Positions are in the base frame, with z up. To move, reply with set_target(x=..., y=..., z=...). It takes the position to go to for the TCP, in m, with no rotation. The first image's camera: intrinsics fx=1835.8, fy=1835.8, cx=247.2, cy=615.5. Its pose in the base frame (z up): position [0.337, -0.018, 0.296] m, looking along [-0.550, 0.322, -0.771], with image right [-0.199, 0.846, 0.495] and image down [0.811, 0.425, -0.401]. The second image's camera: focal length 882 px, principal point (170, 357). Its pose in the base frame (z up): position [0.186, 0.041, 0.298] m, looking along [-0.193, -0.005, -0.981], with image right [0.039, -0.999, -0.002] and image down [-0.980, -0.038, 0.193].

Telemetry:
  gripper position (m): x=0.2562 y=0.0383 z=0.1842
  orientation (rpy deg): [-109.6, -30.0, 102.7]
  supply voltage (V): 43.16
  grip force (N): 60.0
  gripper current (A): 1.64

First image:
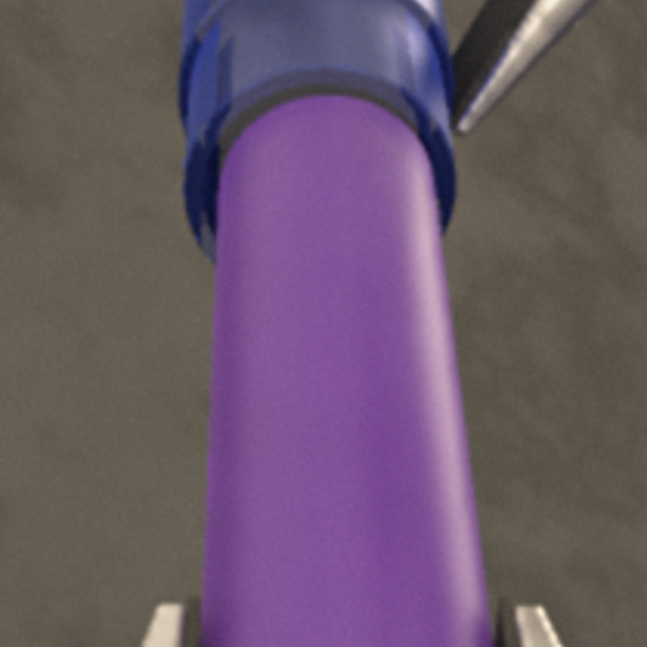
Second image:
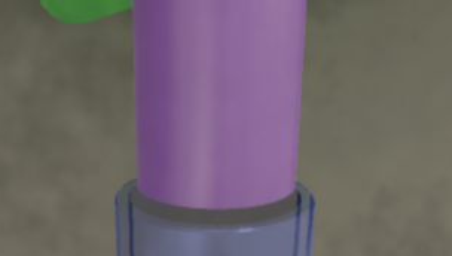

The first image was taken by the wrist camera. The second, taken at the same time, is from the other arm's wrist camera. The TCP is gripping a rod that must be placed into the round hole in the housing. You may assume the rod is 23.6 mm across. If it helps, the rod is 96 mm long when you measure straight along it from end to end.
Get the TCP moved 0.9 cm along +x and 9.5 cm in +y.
set_target(x=0.2652, y=0.1333, z=0.1842)
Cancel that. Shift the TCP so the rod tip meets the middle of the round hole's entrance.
set_target(x=0.2545, y=0.0383, z=0.1822)
